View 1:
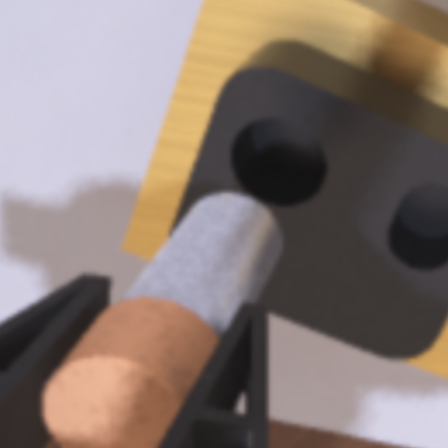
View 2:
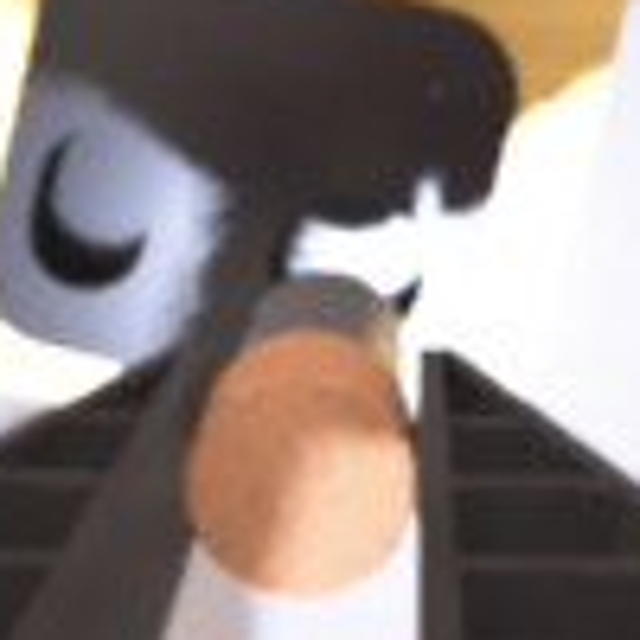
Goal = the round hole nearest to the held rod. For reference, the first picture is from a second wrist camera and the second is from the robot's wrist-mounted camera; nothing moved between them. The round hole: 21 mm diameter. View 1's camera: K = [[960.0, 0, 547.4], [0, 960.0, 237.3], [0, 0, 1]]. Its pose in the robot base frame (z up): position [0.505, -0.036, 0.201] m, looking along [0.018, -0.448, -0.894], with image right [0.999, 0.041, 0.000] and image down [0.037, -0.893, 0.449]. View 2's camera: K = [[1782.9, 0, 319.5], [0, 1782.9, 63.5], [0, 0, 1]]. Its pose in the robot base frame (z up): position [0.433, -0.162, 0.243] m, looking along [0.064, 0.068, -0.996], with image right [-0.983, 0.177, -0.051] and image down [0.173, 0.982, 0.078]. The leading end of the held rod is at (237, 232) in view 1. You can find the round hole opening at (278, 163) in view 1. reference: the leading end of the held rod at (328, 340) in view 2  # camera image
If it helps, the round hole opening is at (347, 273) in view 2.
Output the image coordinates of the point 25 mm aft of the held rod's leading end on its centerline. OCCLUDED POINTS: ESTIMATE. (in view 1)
(192, 302)

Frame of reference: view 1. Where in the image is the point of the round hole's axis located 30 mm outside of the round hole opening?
(239, 222)

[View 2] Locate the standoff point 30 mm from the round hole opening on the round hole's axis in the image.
(339, 323)

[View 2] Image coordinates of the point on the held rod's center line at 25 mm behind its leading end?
(317, 395)

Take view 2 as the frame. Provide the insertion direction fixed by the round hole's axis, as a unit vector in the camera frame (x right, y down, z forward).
[0.05, -0.08, 1.00]

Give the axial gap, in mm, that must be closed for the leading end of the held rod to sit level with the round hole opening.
35 mm

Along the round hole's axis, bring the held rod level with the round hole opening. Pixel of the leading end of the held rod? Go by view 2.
(340, 279)

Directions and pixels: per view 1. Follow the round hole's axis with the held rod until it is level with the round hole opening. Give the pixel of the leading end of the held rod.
(283, 160)

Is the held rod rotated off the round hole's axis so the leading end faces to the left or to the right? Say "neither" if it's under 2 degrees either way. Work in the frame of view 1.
neither
